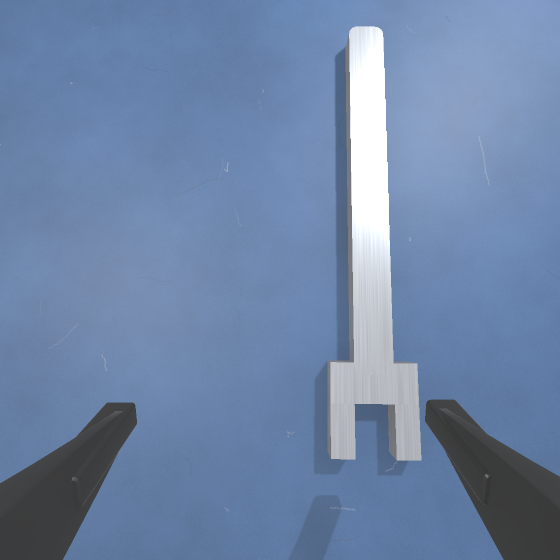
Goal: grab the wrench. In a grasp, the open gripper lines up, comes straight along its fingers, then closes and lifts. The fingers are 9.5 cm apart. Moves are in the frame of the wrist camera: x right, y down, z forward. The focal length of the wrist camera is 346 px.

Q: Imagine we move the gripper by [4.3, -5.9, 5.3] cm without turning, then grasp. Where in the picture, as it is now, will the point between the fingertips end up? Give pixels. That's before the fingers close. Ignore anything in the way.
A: [370, 248]

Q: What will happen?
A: It's held firmly, and lifts cleanly.

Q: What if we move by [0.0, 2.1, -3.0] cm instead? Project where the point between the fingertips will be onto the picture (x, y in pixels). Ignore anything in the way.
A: [281, 546]

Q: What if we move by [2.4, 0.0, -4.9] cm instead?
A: [407, 511]

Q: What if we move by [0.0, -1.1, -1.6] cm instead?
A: [281, 396]

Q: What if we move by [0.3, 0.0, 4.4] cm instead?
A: [287, 375]
